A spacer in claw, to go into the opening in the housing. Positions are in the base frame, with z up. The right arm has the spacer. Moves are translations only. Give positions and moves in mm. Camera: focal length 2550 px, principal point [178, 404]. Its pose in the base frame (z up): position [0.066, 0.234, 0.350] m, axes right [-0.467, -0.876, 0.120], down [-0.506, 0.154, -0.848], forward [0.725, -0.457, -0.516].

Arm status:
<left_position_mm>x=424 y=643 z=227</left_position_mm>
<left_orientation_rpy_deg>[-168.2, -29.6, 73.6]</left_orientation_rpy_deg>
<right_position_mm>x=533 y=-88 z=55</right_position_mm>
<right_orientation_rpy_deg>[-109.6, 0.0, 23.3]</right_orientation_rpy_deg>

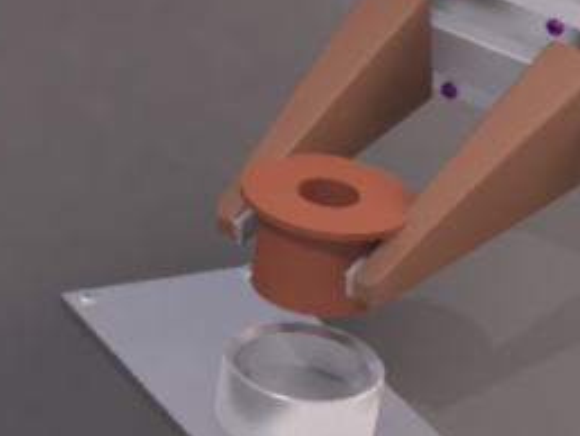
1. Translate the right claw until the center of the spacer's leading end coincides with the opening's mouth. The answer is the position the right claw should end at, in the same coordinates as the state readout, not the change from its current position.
x=532 y=-88 z=33

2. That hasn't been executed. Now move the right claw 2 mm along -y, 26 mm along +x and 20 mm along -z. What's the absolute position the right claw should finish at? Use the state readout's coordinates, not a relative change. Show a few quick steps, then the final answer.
Now at x=533 y=-88 z=55
Move by x=26 y=-2 z=-20
x: 533 + 26 = 559
y: -88 - 2 = -90
z: 55 - 20 = 35
=> x=559 y=-90 z=35
